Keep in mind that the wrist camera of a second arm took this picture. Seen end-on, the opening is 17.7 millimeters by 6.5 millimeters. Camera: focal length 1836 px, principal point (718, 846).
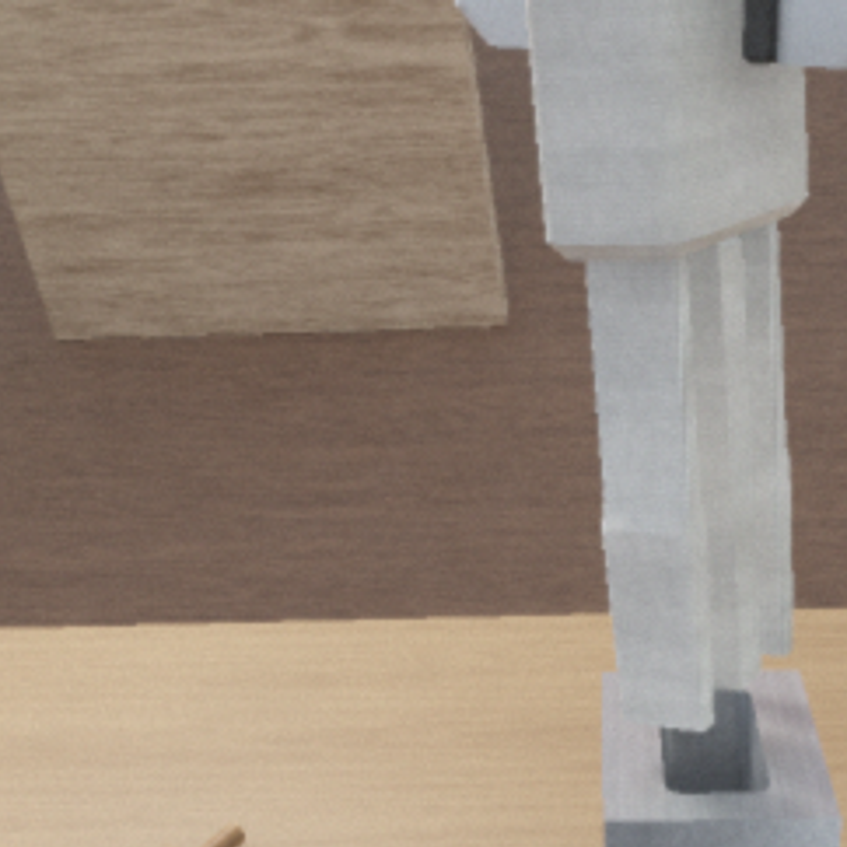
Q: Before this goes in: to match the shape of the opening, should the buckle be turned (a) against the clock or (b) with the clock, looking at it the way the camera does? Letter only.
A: a

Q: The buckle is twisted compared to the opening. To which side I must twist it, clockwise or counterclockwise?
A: Counterclockwise

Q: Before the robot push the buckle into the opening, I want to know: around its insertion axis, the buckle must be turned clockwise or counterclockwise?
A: Counterclockwise

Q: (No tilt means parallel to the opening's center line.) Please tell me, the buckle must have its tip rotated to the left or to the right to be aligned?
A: To the left.

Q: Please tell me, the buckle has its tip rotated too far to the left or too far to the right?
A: Too far to the right.

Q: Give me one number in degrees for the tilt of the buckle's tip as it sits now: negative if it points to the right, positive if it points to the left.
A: -4°

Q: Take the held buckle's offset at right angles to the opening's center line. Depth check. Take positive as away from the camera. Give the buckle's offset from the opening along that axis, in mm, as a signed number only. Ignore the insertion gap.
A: +2.0

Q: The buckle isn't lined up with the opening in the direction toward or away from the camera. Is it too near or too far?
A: Too far
